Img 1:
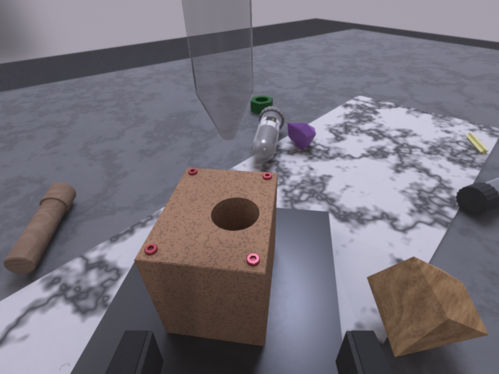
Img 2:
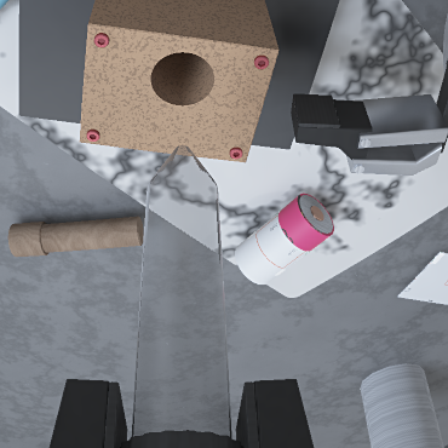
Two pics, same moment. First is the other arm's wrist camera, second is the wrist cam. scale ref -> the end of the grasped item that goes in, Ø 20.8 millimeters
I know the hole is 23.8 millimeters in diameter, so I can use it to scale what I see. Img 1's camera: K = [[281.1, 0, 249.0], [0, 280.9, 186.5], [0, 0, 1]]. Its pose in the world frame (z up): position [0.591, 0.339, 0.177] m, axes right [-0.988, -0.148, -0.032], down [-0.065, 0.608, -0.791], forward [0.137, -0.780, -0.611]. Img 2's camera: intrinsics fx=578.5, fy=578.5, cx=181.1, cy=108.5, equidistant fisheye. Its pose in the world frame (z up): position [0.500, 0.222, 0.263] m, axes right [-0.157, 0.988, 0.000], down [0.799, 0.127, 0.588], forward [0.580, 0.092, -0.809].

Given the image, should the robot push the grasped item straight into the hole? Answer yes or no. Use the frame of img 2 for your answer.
Yes. It's lined up and straight, so slide it straight in.
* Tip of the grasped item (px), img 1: (228, 137)
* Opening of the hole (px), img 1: (235, 213)
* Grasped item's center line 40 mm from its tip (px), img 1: (218, 22)
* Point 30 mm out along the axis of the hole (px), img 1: (230, 161)
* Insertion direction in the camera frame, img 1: [0.03, 0.79, 0.61]
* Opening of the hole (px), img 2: (182, 79)
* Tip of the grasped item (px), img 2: (182, 151)
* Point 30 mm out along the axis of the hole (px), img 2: (182, 129)
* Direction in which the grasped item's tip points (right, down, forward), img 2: [0.00, -0.59, 0.81]
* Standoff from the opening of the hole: 41.3 mm
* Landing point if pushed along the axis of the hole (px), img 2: (182, 79)
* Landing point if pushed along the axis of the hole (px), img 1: (235, 212)
